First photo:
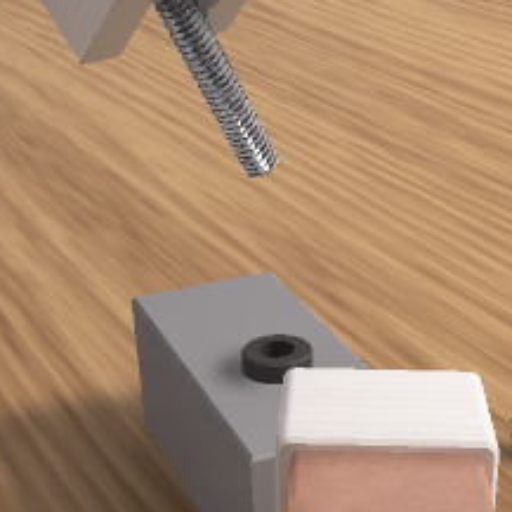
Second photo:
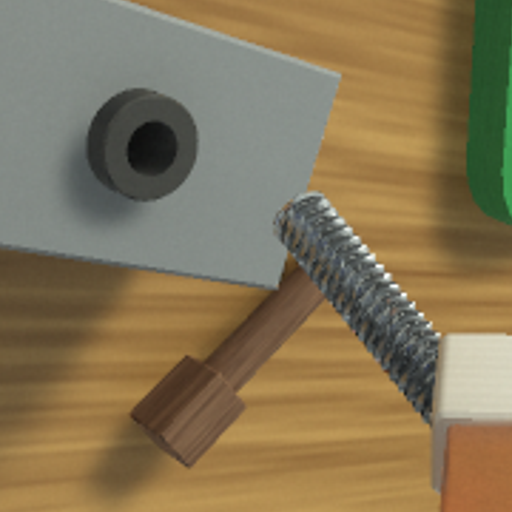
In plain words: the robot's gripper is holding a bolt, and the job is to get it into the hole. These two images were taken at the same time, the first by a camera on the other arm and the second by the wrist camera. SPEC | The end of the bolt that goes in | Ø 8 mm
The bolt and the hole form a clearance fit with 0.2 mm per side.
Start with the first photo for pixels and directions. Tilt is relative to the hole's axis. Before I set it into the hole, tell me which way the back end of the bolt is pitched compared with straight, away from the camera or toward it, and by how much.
Toward the camera by 21°
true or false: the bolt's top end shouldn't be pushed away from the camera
false
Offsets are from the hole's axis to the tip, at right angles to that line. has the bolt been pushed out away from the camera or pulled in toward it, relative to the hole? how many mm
pushed out away from the camera, 4.6 mm
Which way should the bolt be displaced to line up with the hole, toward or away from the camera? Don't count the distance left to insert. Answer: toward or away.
toward
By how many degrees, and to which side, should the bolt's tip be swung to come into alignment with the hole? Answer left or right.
20 degrees, left
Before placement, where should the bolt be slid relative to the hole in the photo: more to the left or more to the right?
It should be slid more to the right.
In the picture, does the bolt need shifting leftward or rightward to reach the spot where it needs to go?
It needs shifting rightward.
